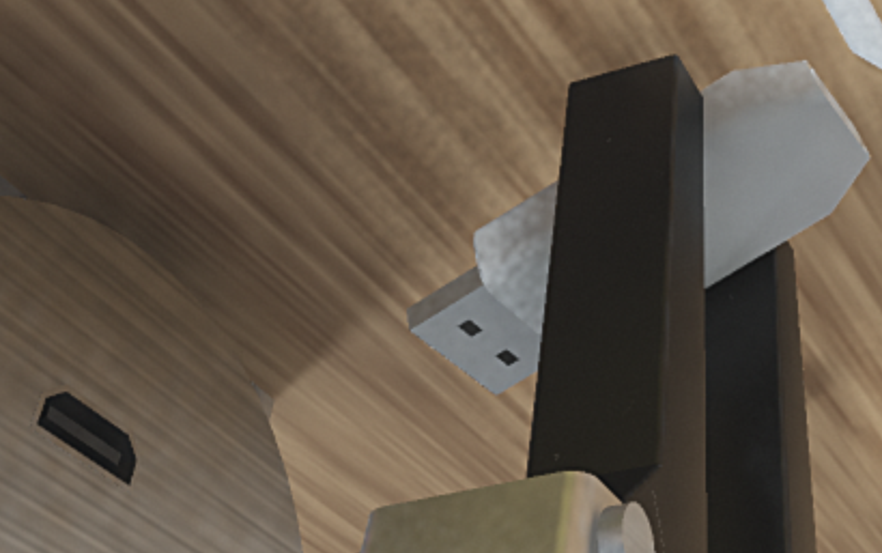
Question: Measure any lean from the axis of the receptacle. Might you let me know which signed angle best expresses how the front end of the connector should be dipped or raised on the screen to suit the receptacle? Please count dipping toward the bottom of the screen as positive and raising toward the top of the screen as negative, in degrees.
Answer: -18°
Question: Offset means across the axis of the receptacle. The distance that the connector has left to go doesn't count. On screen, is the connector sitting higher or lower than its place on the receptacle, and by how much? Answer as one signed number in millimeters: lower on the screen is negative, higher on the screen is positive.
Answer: +0.6 mm
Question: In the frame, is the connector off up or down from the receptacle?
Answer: up
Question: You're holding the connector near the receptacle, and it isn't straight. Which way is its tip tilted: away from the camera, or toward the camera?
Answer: toward
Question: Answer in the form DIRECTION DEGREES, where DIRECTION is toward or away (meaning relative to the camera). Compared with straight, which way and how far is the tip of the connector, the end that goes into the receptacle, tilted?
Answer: toward 4
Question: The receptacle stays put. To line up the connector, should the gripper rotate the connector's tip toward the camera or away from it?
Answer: Rotate the tip 4° away from the camera.
